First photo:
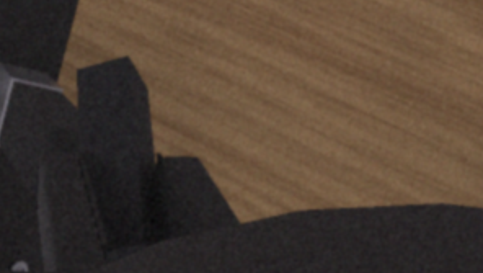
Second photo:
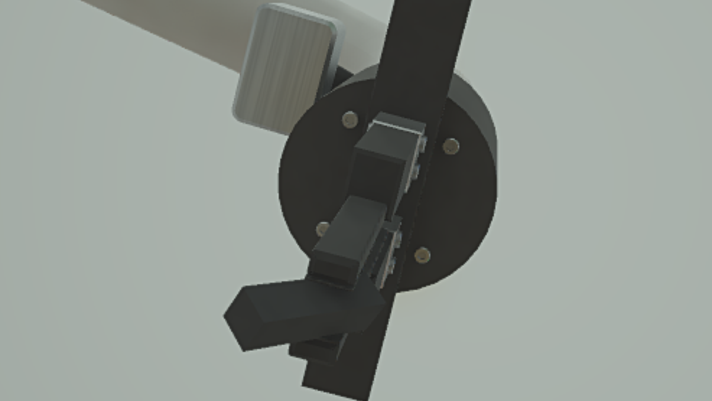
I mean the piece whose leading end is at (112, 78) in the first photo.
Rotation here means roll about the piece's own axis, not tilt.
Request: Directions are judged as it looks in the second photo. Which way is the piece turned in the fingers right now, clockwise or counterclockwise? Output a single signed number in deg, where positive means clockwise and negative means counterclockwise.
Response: 27
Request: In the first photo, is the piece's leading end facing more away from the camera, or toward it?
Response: away
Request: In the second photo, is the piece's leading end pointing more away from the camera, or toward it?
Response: toward
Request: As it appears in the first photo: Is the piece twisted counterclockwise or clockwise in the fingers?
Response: counterclockwise
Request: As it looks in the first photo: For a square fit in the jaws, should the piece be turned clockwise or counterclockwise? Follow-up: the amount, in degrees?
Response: clockwise, 27 degrees
